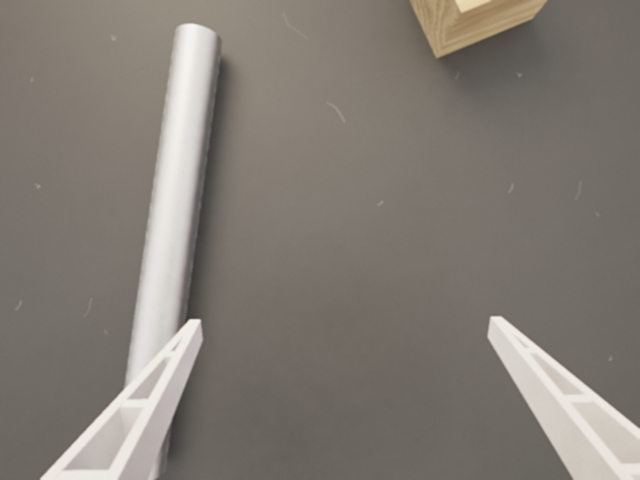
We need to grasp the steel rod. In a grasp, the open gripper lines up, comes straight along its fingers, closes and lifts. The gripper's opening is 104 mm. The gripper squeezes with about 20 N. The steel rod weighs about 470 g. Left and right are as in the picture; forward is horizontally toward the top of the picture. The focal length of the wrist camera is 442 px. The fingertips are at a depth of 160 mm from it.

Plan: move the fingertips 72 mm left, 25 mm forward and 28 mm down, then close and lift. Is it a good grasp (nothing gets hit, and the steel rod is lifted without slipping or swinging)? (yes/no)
yes

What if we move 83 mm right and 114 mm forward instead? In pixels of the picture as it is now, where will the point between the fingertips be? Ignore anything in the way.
[561, 26]

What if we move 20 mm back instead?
[345, 385]
